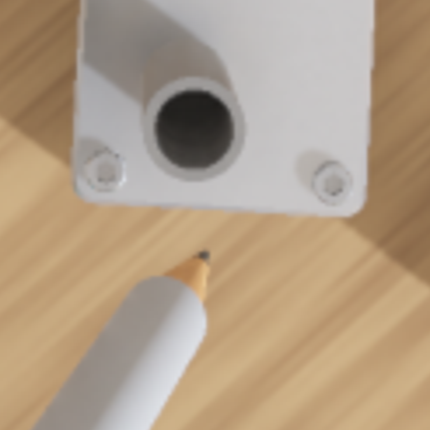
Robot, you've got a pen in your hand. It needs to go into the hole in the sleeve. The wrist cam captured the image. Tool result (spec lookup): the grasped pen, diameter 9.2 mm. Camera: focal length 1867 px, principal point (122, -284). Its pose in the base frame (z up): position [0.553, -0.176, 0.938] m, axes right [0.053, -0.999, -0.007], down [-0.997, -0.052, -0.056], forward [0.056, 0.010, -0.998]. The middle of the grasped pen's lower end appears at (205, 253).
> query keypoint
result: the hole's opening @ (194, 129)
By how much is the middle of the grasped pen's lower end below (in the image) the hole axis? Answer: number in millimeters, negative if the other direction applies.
9.1

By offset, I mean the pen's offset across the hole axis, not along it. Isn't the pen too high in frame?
No

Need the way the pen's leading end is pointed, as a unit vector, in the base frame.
[0.18, -0.28, -0.94]

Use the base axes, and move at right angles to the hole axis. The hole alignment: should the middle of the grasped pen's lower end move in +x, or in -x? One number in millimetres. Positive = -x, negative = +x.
-9.0

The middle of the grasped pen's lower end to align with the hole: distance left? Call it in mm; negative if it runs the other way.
0.3

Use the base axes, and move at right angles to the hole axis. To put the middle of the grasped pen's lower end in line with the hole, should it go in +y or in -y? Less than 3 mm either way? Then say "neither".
neither

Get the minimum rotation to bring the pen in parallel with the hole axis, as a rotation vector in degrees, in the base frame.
[16, 11, 0]

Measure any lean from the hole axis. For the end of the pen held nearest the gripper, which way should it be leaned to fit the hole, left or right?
right

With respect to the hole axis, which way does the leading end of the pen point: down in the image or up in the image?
Up

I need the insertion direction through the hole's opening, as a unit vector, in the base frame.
[0.00, 0.00, -1.00]

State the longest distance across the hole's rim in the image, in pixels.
81 px

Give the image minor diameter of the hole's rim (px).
80 px

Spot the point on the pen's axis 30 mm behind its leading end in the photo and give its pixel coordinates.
(132, 366)

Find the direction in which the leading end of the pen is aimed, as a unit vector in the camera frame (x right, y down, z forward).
[0.29, -0.11, 0.95]

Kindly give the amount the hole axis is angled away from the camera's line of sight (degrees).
9°

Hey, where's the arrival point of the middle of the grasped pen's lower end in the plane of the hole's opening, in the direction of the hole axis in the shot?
(196, 197)
